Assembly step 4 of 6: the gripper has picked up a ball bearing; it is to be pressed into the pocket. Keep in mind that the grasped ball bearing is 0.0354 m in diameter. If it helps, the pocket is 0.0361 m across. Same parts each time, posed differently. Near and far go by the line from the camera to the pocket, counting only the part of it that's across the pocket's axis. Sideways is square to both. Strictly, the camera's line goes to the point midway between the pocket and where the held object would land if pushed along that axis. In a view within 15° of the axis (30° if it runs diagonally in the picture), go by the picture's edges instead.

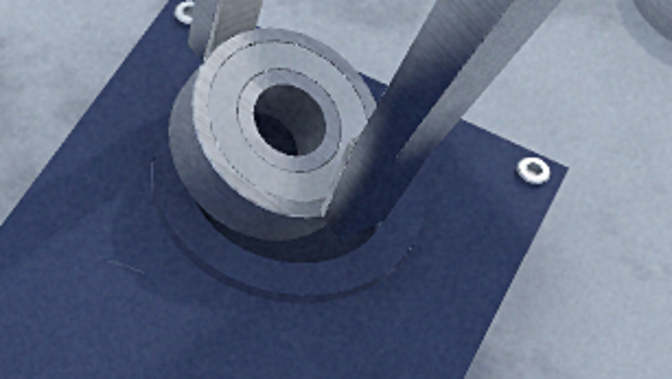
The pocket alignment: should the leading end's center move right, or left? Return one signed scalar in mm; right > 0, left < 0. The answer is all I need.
6.3
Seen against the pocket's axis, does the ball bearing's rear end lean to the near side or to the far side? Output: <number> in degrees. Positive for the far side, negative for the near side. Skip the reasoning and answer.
-7
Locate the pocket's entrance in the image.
(289, 179)

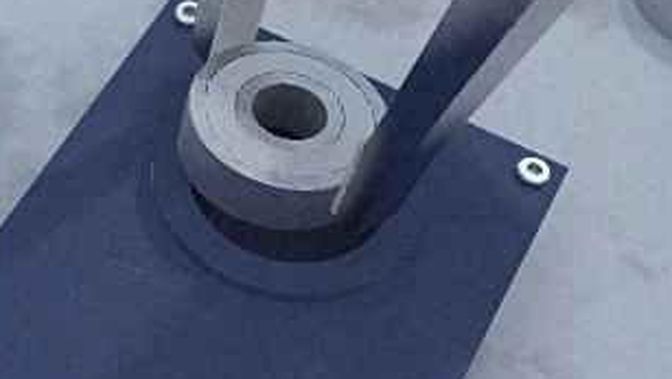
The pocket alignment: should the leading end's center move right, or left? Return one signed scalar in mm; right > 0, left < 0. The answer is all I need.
3.9
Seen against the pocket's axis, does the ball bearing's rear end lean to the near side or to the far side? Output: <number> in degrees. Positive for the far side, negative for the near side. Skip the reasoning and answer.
5
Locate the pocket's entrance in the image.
(289, 179)

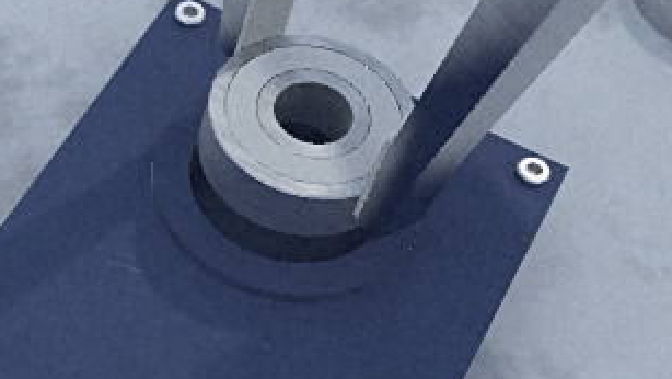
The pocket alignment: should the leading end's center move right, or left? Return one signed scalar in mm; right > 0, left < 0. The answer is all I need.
0.0
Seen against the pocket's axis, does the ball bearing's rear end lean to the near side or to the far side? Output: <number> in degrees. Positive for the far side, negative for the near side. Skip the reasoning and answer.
0
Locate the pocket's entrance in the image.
(289, 179)

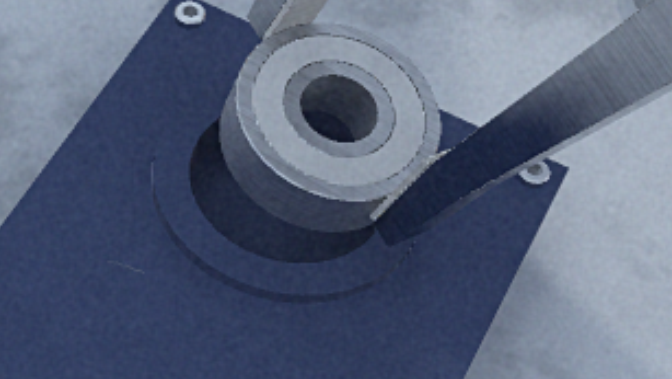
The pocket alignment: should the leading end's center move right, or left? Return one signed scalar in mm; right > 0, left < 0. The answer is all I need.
-2.6
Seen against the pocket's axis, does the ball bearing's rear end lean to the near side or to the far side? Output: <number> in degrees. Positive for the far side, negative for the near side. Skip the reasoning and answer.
-4
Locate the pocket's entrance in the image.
(289, 179)
